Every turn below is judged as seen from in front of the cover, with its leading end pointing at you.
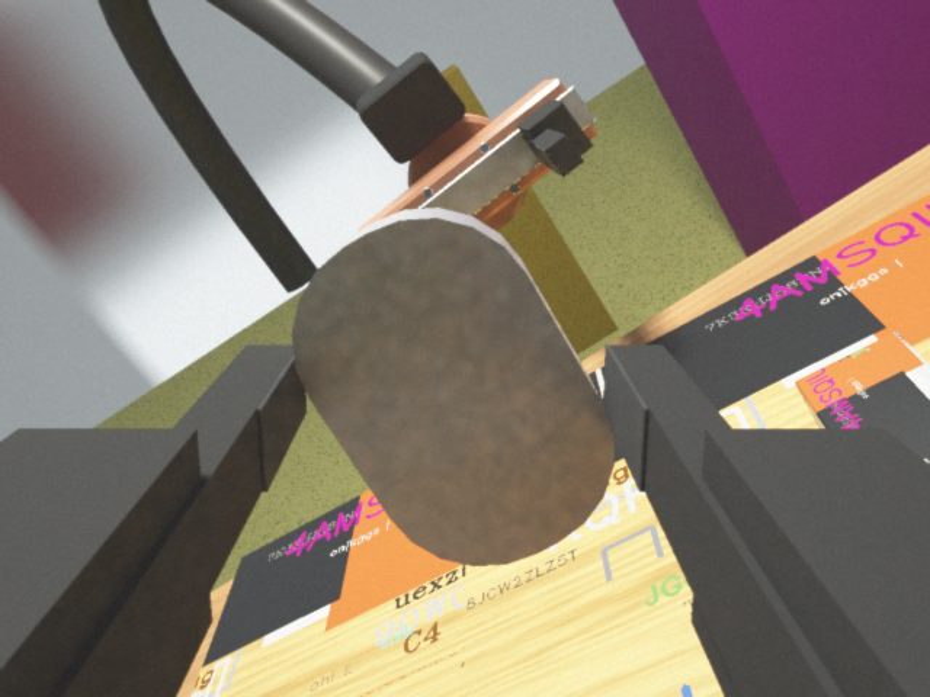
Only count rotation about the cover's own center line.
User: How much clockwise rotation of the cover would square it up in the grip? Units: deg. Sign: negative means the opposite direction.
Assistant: -31
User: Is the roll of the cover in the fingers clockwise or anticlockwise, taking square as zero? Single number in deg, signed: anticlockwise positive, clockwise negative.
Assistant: -31
